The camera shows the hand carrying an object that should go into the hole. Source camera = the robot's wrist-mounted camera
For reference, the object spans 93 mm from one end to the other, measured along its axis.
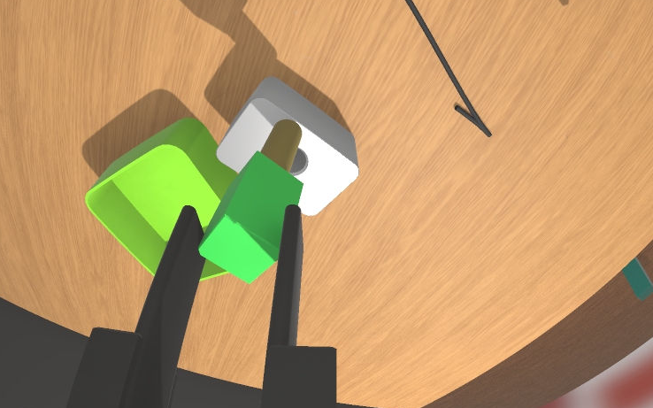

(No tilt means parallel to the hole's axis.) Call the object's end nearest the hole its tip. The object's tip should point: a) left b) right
a

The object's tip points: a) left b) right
b

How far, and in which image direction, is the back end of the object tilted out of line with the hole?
5° to the left

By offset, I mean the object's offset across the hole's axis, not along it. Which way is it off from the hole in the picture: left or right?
Left

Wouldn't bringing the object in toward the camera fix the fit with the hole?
No

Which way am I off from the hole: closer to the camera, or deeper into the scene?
Closer to the camera.

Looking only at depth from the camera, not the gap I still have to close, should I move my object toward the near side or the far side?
Toward the far side.
